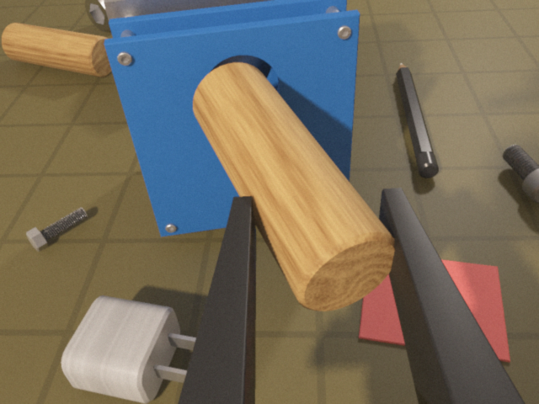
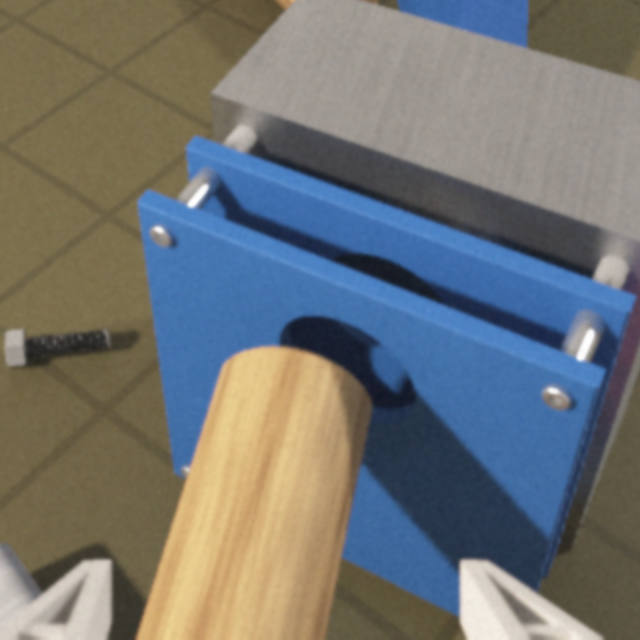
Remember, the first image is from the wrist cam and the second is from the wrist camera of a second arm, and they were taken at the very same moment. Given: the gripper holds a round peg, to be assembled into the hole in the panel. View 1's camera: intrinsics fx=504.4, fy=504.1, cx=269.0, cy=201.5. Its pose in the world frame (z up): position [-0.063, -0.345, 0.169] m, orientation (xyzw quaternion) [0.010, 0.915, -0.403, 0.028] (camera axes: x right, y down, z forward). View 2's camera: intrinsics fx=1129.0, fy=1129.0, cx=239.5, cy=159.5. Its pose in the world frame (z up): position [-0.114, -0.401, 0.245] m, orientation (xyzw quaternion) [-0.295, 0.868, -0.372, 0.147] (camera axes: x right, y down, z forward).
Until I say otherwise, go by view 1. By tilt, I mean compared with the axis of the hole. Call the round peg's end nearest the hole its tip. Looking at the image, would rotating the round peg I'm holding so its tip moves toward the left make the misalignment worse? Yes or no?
Yes
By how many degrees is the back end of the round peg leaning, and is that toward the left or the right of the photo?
15°, toward the right.
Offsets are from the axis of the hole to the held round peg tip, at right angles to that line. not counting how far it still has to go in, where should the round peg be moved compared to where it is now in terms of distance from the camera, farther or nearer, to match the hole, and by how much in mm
farther, 4 mm
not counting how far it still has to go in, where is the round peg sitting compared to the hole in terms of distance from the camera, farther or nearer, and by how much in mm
nearer, 4 mm
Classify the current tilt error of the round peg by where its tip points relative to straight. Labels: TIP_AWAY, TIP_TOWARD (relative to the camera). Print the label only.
TIP_TOWARD
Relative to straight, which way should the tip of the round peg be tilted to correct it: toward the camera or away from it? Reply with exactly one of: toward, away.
away
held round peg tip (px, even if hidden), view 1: (229, 97)
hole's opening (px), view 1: (242, 90)
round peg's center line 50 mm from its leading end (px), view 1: (291, 189)
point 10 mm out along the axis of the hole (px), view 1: (245, 105)
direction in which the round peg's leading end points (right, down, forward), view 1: [-0.40, -0.65, 0.65]
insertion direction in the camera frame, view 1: [-0.14, -0.66, 0.74]
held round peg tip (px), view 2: (296, 387)
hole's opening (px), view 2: (345, 371)
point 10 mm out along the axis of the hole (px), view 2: (320, 411)
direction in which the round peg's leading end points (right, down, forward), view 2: [0.25, -0.71, 0.65]
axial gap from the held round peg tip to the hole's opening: 10 mm
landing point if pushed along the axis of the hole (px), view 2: (321, 348)
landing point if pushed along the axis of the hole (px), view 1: (227, 83)
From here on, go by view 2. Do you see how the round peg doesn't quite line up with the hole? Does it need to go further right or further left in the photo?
It needs to go further right.
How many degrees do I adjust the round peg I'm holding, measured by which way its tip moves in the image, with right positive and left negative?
16°
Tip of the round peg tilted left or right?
Left
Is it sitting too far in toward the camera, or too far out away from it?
Too far in toward the camera
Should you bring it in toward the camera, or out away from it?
Out away from it
